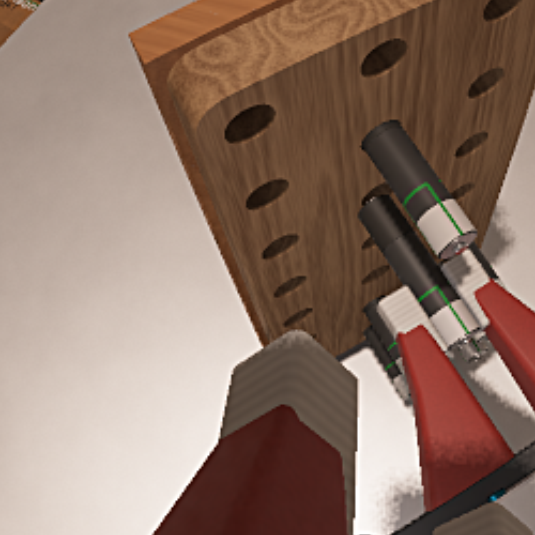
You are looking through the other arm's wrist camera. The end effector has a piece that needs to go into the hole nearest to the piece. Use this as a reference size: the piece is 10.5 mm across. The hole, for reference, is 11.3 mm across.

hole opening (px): (379, 193)
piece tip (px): (373, 205)
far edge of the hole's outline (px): (383, 200)
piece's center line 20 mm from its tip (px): (413, 264)
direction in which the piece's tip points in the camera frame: [-0.52, -0.81, 0.28]
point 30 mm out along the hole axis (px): (439, 283)
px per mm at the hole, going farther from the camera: 1.4
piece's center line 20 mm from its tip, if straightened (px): (412, 264)
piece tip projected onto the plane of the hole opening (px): (369, 200)
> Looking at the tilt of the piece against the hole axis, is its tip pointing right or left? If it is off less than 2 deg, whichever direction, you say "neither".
neither
